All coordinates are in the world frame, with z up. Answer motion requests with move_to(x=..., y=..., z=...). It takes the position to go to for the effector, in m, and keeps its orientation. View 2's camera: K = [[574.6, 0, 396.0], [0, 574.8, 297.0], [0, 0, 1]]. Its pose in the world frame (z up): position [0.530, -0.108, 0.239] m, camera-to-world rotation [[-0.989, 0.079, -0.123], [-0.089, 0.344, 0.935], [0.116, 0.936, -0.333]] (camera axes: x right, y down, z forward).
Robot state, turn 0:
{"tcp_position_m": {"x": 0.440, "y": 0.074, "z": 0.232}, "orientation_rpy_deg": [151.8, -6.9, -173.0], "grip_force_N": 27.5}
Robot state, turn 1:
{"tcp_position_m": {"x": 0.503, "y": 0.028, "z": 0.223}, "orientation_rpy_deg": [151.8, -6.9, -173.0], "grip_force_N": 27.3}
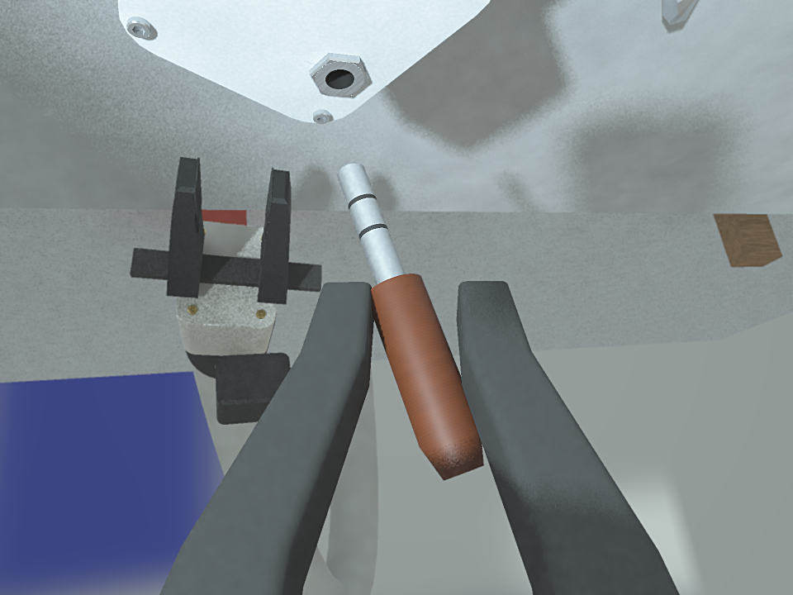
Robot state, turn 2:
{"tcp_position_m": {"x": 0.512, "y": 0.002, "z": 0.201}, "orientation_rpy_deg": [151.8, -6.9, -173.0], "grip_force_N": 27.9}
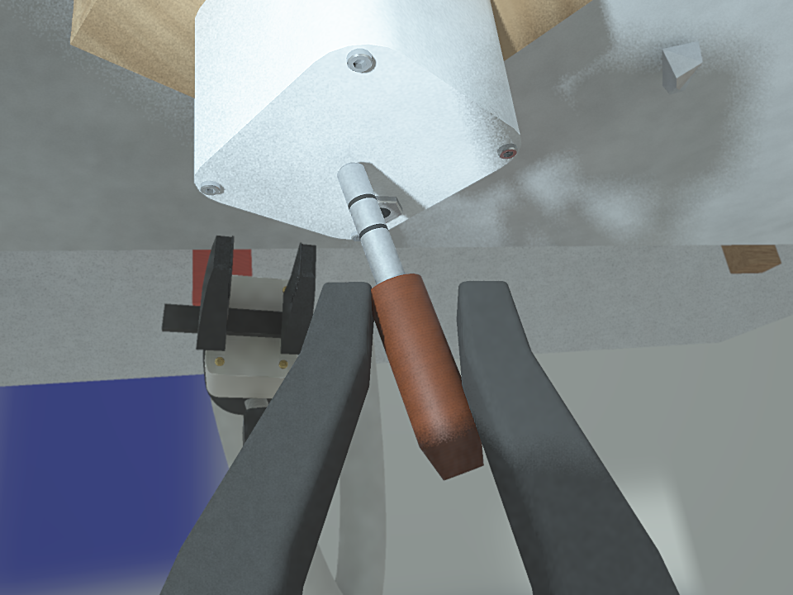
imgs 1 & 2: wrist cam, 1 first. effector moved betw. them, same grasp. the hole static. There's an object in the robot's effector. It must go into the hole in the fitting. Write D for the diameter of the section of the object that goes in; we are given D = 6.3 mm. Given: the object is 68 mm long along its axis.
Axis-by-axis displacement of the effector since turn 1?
{"x": 0.009, "y": -0.026, "z": -0.022}
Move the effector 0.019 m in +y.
move_to(x=0.512, y=0.021, z=0.201)
